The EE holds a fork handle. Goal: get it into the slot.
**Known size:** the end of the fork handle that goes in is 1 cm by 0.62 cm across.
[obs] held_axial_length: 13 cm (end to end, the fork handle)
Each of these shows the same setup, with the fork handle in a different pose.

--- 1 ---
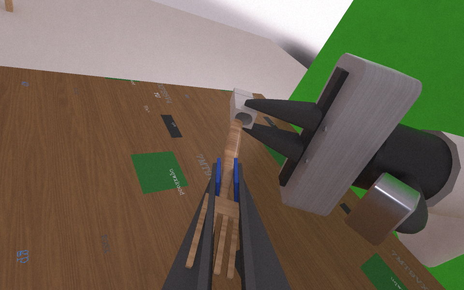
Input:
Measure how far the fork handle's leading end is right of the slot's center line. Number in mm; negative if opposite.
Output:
-5.5
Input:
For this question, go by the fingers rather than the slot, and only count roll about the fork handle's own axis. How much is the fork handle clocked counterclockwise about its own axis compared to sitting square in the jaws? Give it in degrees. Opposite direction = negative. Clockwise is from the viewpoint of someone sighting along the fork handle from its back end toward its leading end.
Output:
-17
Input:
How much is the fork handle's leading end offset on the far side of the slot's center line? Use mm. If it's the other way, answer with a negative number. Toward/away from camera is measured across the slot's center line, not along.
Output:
-0.8
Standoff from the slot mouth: 4.2 mm

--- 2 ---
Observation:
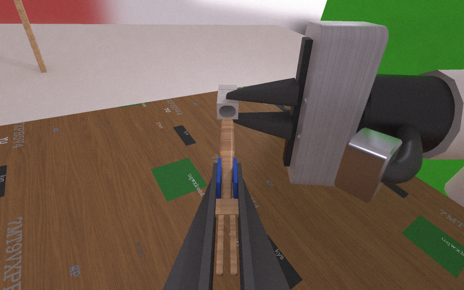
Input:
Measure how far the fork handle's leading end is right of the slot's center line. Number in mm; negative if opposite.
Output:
0.0
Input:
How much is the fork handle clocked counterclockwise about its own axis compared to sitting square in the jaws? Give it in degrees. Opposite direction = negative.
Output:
0
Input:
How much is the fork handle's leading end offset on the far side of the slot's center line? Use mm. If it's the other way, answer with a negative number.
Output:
0.0
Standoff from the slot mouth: 17.1 mm

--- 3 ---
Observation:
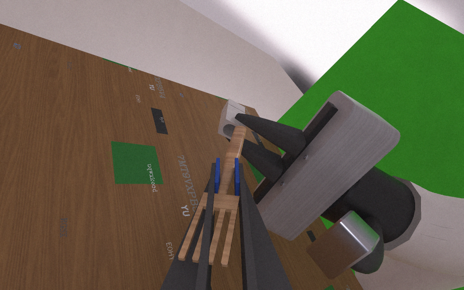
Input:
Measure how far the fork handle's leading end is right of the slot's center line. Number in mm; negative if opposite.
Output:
+8.2
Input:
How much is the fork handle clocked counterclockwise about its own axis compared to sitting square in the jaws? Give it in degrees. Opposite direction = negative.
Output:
0
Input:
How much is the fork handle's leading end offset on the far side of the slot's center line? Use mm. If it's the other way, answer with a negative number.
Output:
-4.7
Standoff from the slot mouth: 1.8 mm

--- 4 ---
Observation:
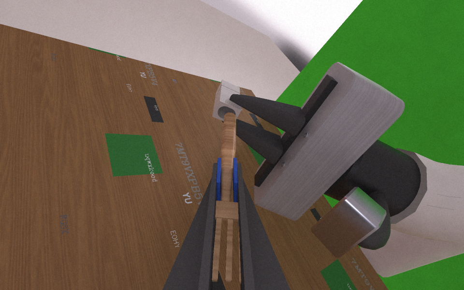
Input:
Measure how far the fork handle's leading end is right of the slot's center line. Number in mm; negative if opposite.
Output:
+3.1
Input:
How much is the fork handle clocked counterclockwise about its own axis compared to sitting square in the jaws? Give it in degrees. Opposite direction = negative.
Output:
-5
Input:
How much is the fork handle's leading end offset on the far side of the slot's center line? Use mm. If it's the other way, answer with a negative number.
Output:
+0.5
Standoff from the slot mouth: 0.6 mm

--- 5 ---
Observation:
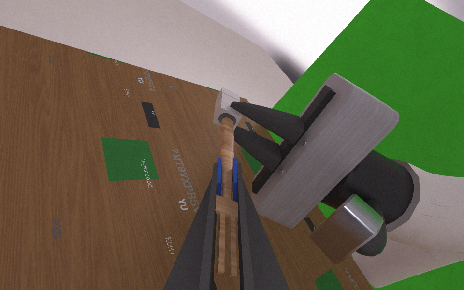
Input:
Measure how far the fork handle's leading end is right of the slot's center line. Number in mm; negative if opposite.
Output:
+0.2
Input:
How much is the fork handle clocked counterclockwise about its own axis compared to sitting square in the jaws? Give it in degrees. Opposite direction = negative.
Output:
-27
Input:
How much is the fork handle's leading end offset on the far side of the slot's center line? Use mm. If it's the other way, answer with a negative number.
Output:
-0.2
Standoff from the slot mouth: 0.2 mm

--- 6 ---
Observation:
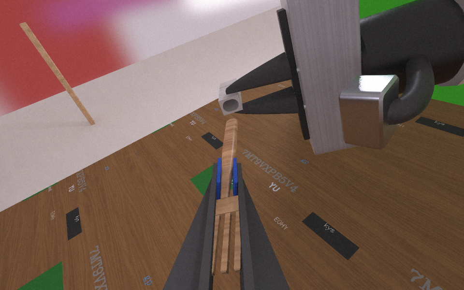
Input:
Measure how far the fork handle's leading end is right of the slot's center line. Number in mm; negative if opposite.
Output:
+0.9
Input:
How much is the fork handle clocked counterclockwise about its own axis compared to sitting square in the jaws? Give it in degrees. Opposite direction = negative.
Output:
+20
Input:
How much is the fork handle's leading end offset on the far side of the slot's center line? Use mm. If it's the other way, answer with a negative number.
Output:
+1.6
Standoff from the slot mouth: 28.9 mm

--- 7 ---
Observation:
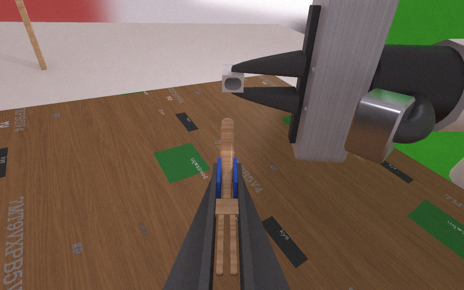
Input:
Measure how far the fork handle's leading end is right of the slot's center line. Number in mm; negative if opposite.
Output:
-5.4
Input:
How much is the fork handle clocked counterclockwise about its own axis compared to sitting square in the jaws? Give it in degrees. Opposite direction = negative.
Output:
0
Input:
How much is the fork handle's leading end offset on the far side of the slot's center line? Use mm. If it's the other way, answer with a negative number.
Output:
+22.5
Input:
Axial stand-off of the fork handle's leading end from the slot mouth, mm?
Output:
Unclear from this far: roughly 15 to 38 mm. A closer look would help.

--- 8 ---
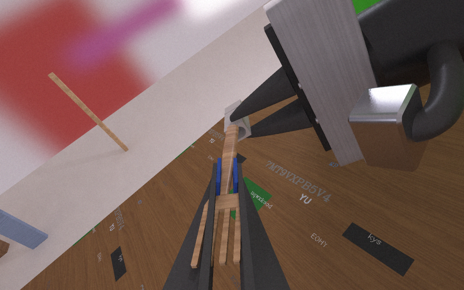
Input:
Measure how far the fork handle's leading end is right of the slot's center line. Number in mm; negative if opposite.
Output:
-3.9
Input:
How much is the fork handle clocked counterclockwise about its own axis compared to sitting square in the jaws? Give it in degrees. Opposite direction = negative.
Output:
+13
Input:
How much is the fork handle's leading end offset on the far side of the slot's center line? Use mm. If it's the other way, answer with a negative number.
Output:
-9.8
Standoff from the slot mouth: 5.0 mm
